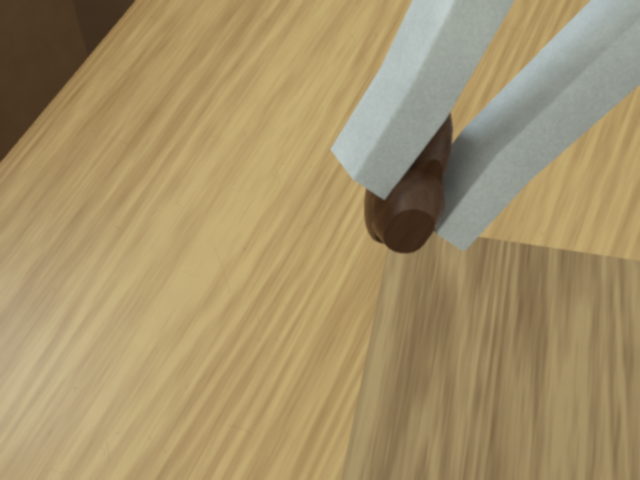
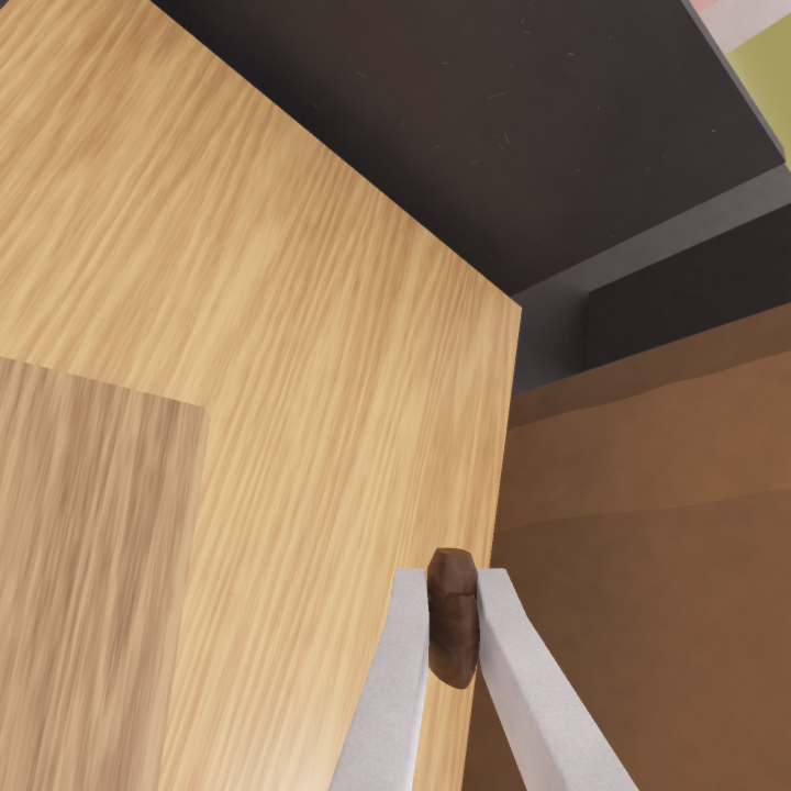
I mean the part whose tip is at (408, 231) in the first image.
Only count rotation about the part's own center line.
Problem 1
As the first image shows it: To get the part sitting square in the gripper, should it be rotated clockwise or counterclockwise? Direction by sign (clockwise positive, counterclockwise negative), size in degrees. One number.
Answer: 14
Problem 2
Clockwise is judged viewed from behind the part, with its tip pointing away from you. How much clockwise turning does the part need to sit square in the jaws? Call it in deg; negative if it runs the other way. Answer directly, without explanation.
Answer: -14
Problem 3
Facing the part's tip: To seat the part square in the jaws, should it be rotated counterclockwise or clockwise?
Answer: clockwise
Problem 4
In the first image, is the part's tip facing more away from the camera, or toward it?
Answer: toward
